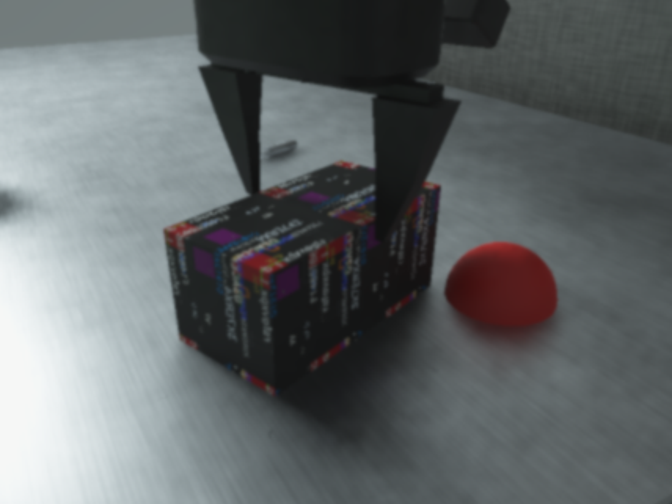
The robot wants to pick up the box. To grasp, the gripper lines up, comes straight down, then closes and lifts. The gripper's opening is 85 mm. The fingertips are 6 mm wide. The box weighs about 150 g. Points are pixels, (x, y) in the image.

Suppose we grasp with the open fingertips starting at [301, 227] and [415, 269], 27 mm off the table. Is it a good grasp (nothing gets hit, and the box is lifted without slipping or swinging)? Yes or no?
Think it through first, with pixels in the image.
Way in: clear.
The fingers overlap it by 37 mm from their tips.
Width at the pads: 70 mm
Once gripped, the pads press on it head-on.
Weight: about 150 g
Center of mass: [313, 260], 36 mm horizontally from the middle of where it's gripped
The pads can hold that.
Answer: Yes
